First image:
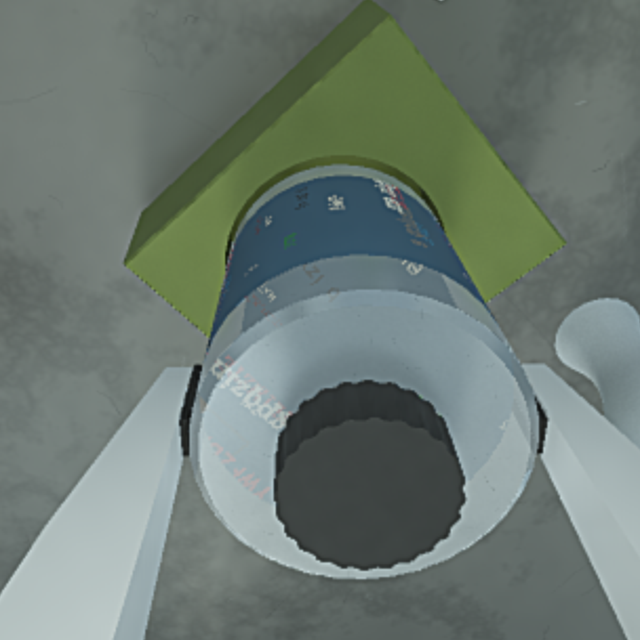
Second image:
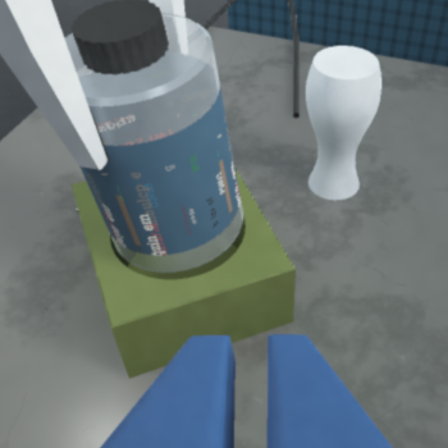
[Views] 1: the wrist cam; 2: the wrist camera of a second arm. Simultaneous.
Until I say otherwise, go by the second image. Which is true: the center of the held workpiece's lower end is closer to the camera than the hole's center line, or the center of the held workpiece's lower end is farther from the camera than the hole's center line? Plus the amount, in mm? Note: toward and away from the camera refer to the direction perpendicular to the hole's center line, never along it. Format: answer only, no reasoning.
0.4 mm closer

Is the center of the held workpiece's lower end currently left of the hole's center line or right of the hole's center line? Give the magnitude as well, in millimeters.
0.6 mm right

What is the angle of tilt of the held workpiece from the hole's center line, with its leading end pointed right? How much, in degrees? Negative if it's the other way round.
5

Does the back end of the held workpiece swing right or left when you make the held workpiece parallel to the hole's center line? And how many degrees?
5° right
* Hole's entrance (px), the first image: (336, 264)
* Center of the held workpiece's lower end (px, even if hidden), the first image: (337, 270)
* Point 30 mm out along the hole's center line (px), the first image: (347, 312)
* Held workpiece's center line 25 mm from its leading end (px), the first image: (342, 304)
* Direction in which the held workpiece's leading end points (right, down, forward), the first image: [0.01, -0.44, 0.90]
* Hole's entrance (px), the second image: (178, 228)
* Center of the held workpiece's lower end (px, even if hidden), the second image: (179, 224)
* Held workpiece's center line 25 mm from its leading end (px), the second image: (167, 186)
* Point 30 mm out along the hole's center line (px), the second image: (170, 181)
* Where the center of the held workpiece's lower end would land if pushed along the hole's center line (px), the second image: (179, 228)
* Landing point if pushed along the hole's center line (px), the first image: (336, 266)

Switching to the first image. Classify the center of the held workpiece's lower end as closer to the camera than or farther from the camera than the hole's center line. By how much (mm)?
0.7 mm farther

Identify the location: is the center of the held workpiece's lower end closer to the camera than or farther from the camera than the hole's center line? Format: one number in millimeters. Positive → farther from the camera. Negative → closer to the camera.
0.7

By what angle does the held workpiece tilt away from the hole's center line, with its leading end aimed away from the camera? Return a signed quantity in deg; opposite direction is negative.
5

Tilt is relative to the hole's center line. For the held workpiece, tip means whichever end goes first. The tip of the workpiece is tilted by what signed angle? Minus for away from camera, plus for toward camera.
-5°
